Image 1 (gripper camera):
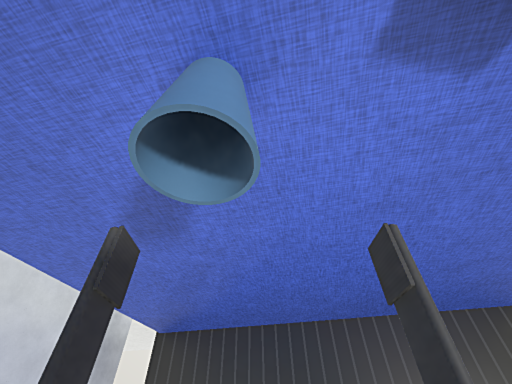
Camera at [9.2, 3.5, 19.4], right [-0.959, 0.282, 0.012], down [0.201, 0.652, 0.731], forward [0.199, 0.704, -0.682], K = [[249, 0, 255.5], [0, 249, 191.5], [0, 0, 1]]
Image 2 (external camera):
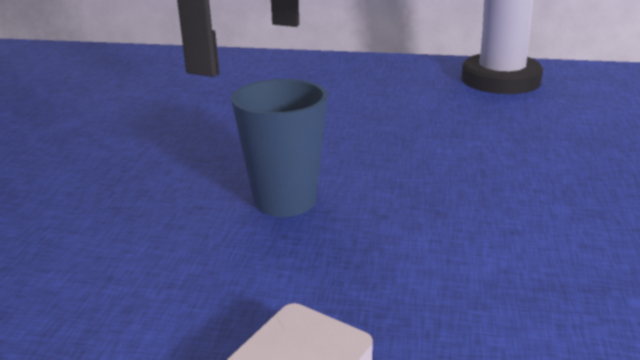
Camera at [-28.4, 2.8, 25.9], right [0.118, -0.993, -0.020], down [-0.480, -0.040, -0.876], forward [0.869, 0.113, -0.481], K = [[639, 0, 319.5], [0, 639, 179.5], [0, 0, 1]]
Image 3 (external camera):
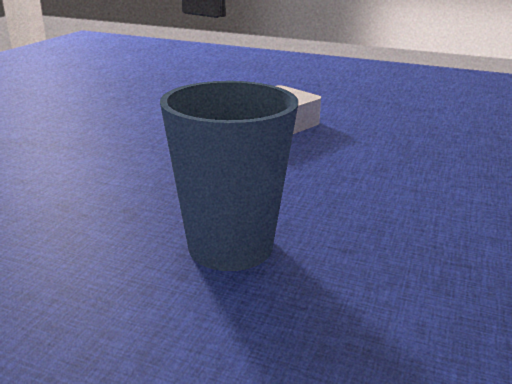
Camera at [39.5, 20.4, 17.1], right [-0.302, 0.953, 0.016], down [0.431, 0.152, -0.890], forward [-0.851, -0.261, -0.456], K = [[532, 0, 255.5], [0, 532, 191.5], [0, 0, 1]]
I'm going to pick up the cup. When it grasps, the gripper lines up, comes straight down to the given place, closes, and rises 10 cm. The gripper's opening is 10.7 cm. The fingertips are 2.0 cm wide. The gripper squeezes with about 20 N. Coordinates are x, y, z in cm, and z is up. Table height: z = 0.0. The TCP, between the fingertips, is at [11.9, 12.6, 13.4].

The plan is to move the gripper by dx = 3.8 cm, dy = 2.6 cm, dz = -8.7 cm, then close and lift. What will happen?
It slips out as the fingers close.

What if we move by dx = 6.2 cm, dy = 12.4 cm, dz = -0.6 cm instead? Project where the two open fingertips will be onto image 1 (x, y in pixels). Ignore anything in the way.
[163, 320] and [288, 318]

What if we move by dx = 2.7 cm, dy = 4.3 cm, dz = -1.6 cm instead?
[147, 259] and [317, 257]

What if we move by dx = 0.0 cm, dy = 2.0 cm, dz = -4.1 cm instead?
[175, 197] and [350, 195]

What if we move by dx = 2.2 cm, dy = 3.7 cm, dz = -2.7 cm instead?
[153, 238] and [320, 236]
